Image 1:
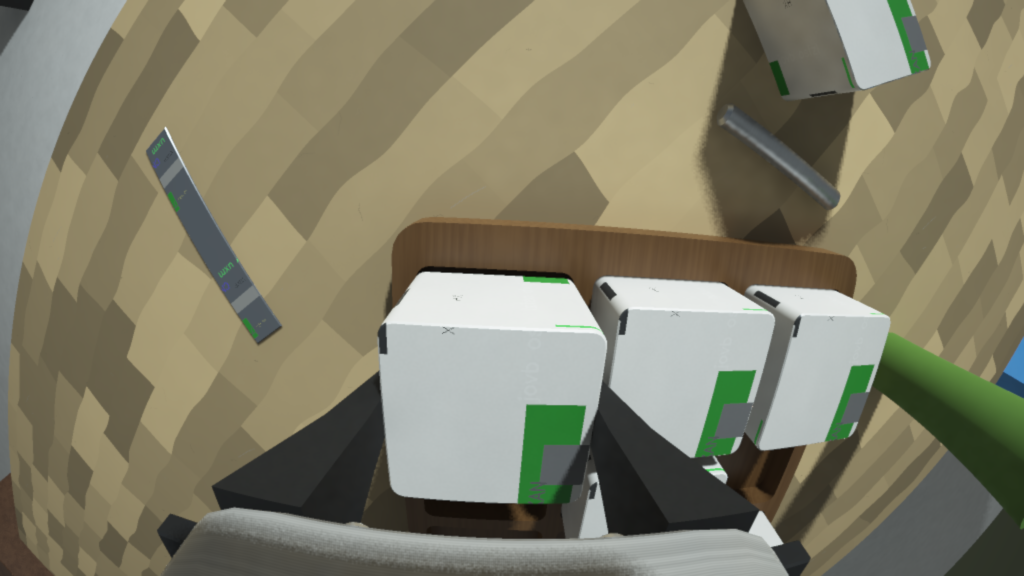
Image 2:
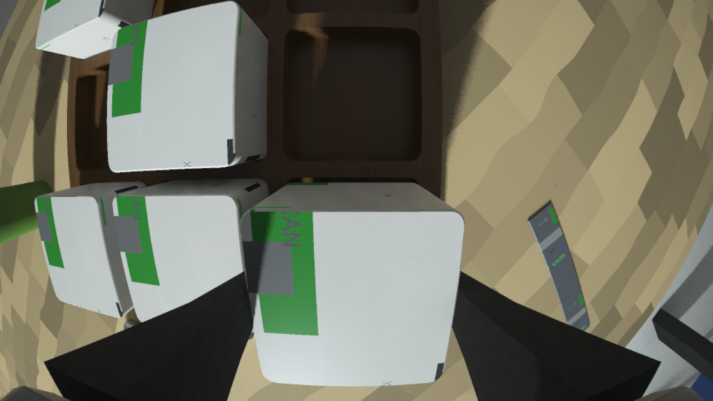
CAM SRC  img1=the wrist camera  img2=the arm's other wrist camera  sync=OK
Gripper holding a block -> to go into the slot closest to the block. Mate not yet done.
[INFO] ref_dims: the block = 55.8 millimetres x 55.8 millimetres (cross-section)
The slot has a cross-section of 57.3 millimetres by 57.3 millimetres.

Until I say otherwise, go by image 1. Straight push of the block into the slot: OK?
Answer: Yes. It's lined up and straight, so push it straight in.
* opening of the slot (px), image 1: x=492, y=343
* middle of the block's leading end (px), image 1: x=491, y=350
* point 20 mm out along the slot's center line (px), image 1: x=490, y=367
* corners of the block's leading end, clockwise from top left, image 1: x=414, y=271, x=576, y=278, x=560, y=417, x=417, y=410
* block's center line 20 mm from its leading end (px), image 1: x=490, y=375
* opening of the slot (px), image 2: x=352, y=243
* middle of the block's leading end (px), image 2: x=352, y=250
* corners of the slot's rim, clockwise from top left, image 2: x=283, y=177, x=420, y=177, x=413, y=300, x=291, y=300
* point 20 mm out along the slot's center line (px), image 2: x=352, y=261
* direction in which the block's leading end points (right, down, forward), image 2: [0.00, -0.19, 0.98]
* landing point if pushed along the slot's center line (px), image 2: x=352, y=244
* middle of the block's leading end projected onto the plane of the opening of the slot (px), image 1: x=492, y=342
